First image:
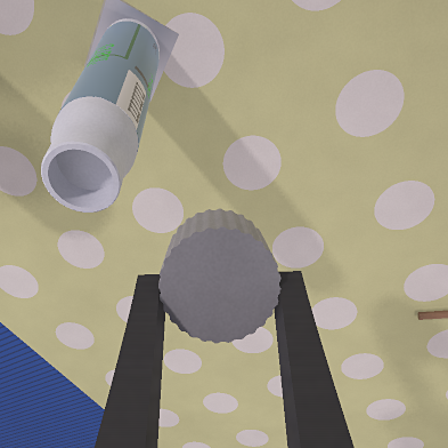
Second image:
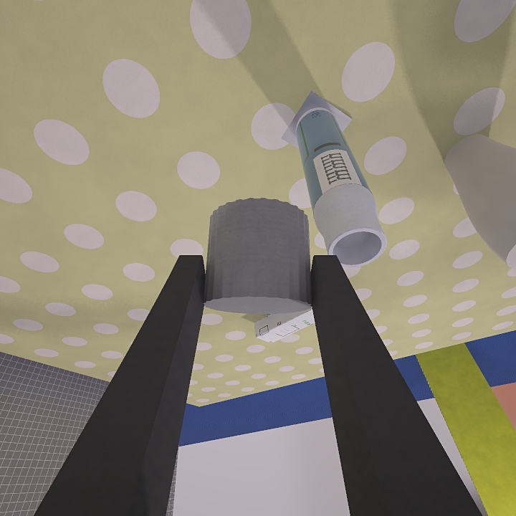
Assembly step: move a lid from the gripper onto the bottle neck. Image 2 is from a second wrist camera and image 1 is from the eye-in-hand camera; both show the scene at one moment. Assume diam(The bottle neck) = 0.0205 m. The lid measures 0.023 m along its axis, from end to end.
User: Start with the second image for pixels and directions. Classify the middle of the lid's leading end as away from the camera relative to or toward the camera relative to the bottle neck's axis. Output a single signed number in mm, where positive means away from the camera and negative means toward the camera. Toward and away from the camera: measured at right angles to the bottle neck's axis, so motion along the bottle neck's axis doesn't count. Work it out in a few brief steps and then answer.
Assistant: The second image: leading end at (259, 223), bottle neck at (356, 249)
The first image: leading end at (217, 259), bottle neck at (81, 180)
Let g be the gap along the axis, d the offset away from the second image's camera, and s the offset to the right in the second image
s ≈ -27.8 mm
In the second image it looks -15.1 mm out along the axis: 0.75 g + 0.66 d + 0.12 s = -15.1
In the first image it looks 4.4 mm out along the axis: 0.55 g - 0.56 d + 0.61 s = 4.4
Solving: g = 9.6 mm, d = -28.7 mm
=> -28.7
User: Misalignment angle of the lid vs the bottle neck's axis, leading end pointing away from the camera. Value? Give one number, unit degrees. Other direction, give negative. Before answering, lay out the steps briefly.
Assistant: If it were straight, the lid would be seen about 40° from end-on
It's seen about 64° from end-on
Its rear end leans 64 - 40 = 24° away from the camera, so its leading end points toward the camera
=> -24
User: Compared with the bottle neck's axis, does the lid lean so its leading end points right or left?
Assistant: Right
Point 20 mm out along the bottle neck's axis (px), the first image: (63, 226)
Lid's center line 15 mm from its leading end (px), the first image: (218, 276)
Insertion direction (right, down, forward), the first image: [0.02, -0.71, 0.70]
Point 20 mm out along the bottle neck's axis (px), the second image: (372, 295)
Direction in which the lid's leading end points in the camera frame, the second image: [0.02, -0.95, 0.32]
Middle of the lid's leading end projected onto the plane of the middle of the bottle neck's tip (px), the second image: (259, 203)
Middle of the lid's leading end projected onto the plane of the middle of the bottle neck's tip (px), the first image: (216, 238)
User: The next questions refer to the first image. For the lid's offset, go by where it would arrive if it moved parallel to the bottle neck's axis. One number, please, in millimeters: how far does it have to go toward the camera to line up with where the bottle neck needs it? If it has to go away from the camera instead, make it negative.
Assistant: +10.4 mm
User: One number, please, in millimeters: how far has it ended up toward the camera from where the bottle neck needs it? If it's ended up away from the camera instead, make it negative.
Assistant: -10.4 mm
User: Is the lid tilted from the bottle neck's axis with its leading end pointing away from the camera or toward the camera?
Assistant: Away
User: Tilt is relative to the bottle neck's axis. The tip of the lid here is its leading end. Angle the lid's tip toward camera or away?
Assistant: toward
